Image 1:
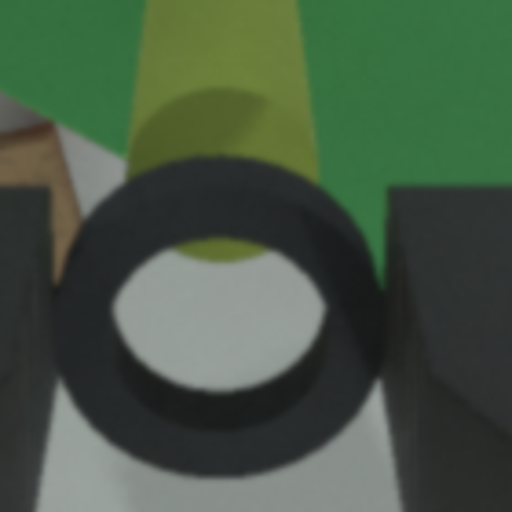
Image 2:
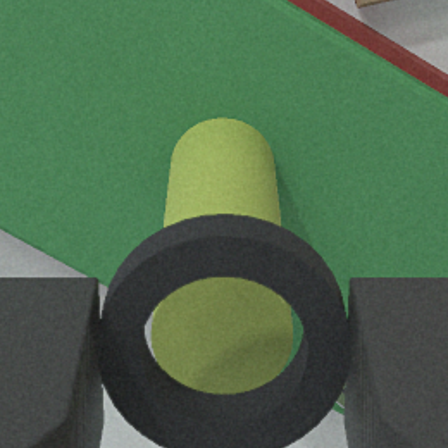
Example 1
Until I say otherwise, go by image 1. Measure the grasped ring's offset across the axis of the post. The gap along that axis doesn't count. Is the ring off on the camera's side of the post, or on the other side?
the other side
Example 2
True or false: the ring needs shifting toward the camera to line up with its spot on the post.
True
